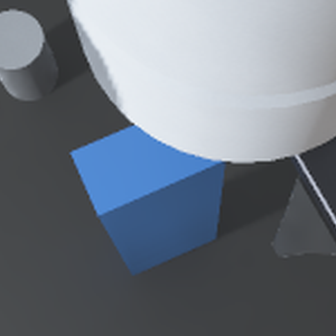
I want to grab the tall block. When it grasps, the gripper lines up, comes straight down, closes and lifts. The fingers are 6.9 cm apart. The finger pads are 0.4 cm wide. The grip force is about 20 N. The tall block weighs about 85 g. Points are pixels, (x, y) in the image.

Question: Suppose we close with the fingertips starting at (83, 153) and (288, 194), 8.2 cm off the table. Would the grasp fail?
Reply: Yes.
